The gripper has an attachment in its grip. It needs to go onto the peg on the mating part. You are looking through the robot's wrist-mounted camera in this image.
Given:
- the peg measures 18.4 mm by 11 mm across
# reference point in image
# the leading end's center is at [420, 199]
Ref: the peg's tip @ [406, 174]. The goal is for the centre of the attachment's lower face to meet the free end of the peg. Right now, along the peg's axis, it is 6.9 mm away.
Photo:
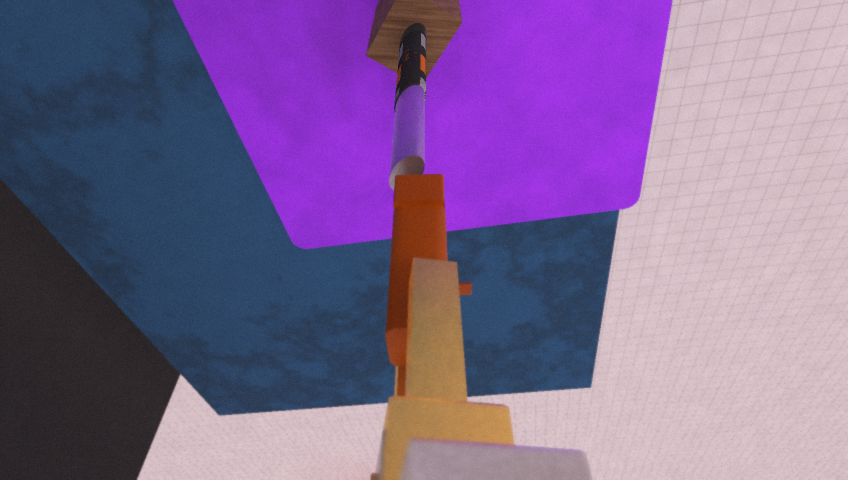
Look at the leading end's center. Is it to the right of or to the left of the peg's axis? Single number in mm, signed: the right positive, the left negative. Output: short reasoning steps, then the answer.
Leading end at [420, 199], peg at [406, 174]
Gap along the axis ≈ 6.9 mm
Pushed straight on, it lands at [420, 188]
Its miss has a component of 14.6 px to the right
Scale that way ≈ 2.65 px/mm
Offset = 14.6 / 2.65 = 5.5 mm
Final answer: 5.5

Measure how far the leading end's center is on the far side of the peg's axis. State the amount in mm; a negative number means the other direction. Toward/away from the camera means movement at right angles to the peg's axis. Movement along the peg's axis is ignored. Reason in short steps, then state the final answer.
Leading end at [420, 199], peg at [406, 174]
Gap along the axis ≈ 6.9 mm
Pushed straight on, it lands at [420, 188]
Its miss has a component of 13.9 px further from the camera
Scale that way ≈ 2.14 px/mm
Offset = 13.9 / 2.14 = 6.5 mm
Final answer: 6.5

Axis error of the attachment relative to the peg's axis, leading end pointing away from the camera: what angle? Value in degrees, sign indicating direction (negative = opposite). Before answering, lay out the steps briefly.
If it were straight, the attachment would be seen about 39° from end-on
It's seen about 43° from end-on
Its back end leans 43 - 39 = 4° further from the camera, so its leading end points nearer to the camera
Final answer: -4

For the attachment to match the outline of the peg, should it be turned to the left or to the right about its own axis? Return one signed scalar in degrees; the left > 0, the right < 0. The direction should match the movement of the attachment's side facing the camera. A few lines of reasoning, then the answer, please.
Across its leading end, its midline runs from [397, 200] to [444, 199]
Matched to the peg, that would run from [400, 190] to [440, 208]
So it's rolled about 34° to the left
Final answer: -34

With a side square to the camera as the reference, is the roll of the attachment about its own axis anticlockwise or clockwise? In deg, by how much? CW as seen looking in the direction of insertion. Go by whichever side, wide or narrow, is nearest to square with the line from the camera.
anticlockwise, 3°

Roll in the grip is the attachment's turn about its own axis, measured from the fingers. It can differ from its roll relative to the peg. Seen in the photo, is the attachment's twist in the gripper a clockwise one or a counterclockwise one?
It's a counterclockwise twist.

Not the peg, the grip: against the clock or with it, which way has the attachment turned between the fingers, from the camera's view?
against

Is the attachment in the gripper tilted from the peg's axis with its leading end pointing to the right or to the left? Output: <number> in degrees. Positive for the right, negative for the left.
0
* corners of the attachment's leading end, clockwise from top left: [394, 174], [443, 173], [444, 222], [399, 223]
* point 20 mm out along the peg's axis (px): [405, 208]
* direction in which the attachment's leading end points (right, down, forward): [0.00, -0.74, 0.68]
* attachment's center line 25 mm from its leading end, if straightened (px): [420, 246]
